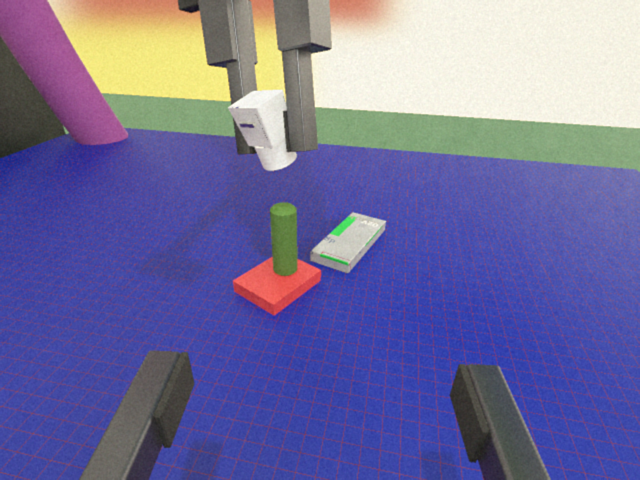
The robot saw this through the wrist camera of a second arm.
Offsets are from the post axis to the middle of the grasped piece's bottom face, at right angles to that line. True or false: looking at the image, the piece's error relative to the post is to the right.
False
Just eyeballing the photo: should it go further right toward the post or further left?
It should go further right.
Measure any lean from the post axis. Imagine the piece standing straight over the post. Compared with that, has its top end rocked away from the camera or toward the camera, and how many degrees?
Toward the camera, 6 degrees.
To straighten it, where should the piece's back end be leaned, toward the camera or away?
It should be leaned away from the camera.
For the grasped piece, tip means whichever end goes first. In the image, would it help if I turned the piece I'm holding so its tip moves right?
No
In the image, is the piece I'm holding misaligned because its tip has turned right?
Yes
